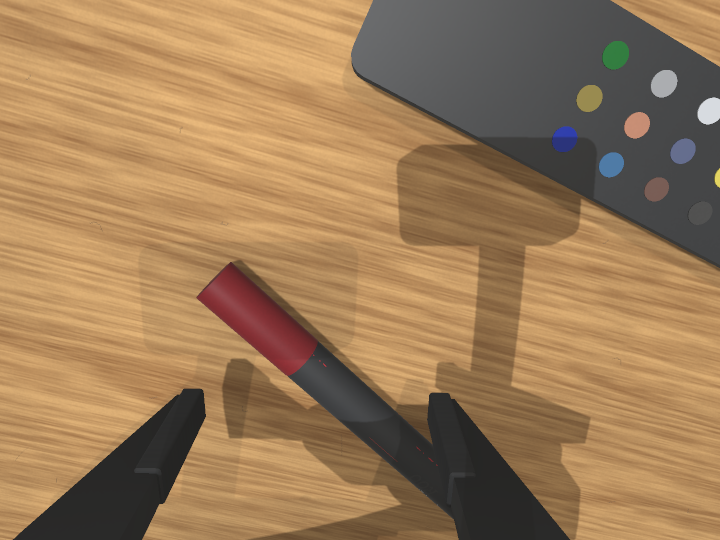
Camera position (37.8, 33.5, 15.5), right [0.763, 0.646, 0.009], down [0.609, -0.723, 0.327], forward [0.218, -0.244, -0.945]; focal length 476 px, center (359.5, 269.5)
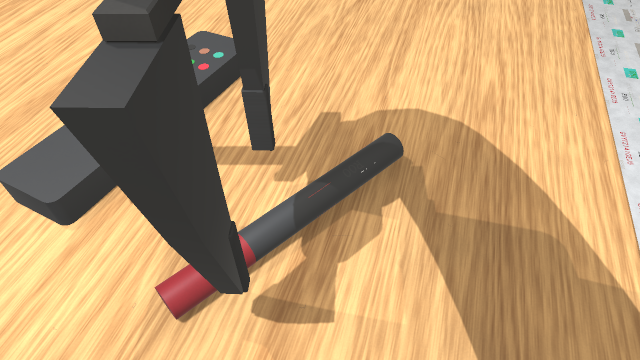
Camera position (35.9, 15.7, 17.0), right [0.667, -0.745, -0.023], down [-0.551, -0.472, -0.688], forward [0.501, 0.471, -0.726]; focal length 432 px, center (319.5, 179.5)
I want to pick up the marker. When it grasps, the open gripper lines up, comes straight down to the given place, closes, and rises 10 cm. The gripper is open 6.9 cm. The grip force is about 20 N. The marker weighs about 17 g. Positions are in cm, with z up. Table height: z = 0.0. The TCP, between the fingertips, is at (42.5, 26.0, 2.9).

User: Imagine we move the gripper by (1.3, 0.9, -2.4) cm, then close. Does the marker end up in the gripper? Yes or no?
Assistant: Yes

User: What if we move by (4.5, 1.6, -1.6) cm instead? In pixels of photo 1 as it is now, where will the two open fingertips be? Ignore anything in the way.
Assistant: (350, 416) and (545, 419)

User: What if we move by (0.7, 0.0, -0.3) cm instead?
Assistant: (225, 409) and (442, 413)

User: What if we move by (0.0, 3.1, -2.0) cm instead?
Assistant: (276, 306) and (482, 310)

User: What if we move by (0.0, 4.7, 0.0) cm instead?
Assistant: (298, 295) and (538, 300)

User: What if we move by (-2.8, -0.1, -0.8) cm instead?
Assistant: (135, 340) and (356, 344)

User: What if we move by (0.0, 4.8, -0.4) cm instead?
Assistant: (303, 286) and (537, 291)
